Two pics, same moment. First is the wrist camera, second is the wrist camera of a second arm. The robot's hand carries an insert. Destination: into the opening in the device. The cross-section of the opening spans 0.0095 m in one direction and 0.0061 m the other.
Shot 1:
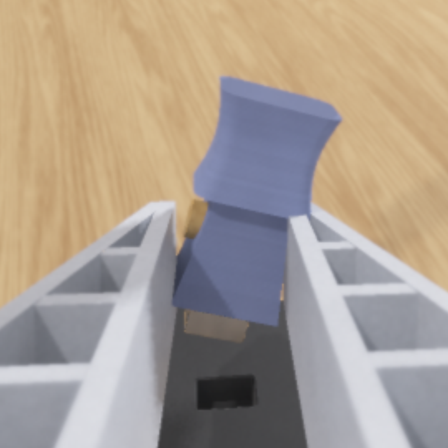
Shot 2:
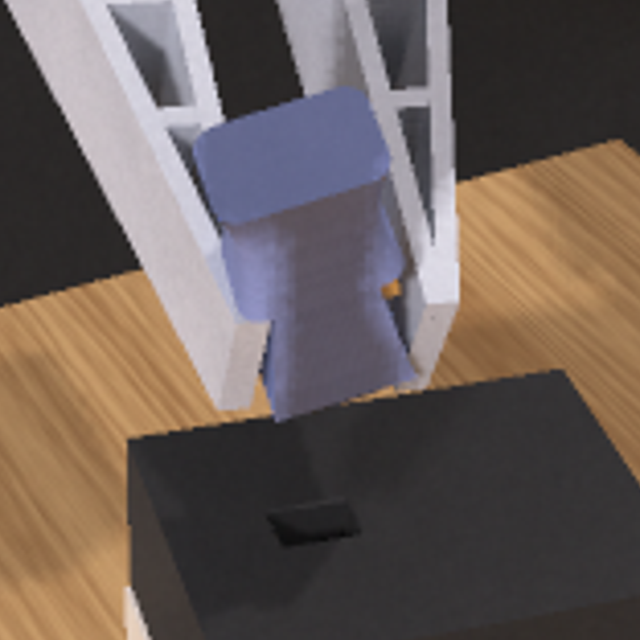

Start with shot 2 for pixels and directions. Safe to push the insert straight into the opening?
No. Tilt the insert's upper end 9 deg to the right and 18 deg further from the camera, pivoting on its tip. Roll it 3 deg anticlockwise, as seen from its upper end. Shift the insert 1 mm to the left and 3 mm nearer to the camera. Then push it straight in.
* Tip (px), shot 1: [212, 328]
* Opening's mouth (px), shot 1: [225, 391]
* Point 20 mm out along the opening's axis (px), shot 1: [227, 299]
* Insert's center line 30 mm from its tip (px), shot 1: [267, 140]
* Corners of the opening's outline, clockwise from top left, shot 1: [196, 379], [253, 375], [256, 405], [196, 409]
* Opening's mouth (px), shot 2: [314, 522]
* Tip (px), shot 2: [335, 385]
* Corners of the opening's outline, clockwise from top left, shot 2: [266, 512], [346, 498], [362, 532], [282, 546]
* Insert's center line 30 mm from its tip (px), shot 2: [299, 199]
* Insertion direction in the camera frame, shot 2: [-0.03, 0.68, 0.73]
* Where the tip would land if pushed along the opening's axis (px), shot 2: [326, 503]
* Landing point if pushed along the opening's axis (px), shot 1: [212, 406]
